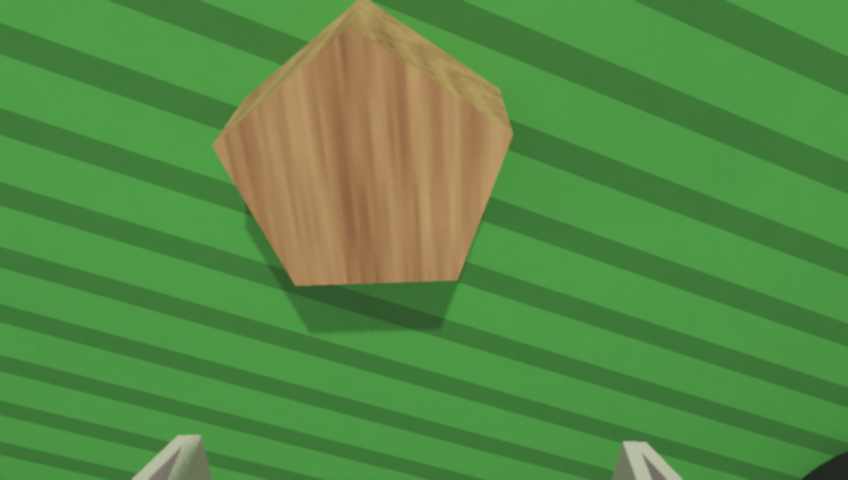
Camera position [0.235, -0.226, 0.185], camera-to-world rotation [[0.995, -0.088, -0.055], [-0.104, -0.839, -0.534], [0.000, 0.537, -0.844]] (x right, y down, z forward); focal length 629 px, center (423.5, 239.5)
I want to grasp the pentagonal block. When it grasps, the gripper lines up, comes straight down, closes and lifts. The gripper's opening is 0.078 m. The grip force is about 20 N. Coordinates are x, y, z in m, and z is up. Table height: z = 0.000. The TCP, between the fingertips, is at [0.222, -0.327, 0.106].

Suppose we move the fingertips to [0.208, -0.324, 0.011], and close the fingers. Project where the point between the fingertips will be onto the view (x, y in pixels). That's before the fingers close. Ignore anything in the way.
[372, 211]

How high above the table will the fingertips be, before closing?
0.011 m

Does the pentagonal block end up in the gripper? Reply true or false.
true
